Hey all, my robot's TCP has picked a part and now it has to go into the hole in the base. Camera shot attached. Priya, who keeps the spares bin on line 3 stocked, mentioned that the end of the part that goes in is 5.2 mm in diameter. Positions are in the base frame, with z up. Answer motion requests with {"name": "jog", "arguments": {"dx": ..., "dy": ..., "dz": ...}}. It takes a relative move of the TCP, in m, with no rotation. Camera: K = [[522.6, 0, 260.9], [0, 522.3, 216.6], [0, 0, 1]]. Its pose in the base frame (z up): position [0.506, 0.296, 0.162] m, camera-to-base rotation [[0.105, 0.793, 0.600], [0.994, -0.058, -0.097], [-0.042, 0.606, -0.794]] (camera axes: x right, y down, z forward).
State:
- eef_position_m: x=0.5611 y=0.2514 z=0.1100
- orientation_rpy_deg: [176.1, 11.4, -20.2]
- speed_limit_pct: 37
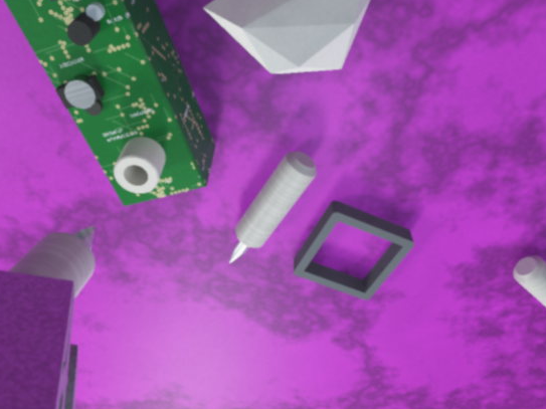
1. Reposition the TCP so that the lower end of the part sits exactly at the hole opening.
{"name": "jog", "arguments": {"dx": 0.0035, "dy": 0.0025, "dz": -0.0257}}
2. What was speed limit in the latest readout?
37%
